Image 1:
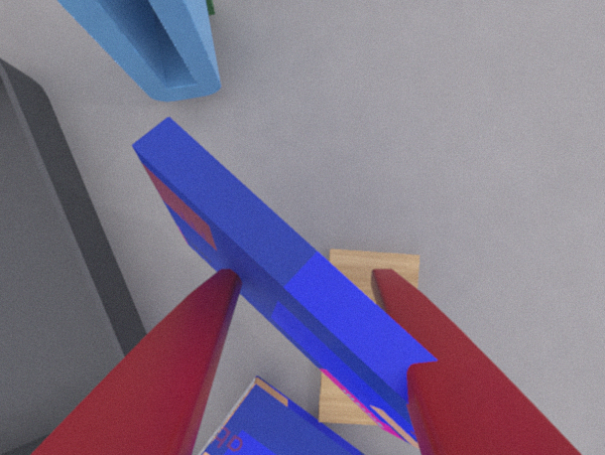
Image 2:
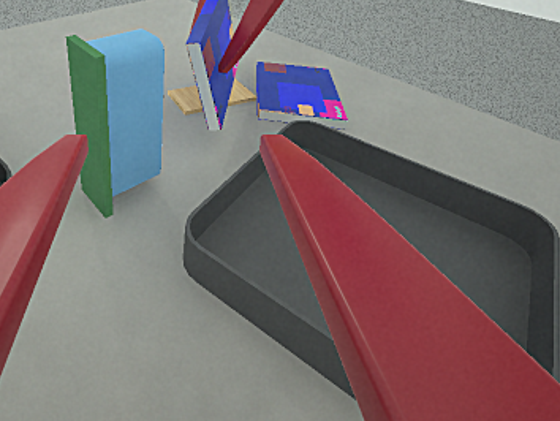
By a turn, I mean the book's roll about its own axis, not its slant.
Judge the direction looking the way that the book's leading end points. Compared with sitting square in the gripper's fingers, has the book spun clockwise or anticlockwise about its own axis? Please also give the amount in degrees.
11 degrees clockwise
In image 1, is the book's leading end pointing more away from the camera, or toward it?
Away
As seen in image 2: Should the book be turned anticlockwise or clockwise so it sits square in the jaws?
Clockwise
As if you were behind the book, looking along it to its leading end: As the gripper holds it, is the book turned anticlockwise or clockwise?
Clockwise
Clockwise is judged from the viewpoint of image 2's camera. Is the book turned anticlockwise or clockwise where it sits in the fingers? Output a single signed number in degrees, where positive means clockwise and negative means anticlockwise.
-11
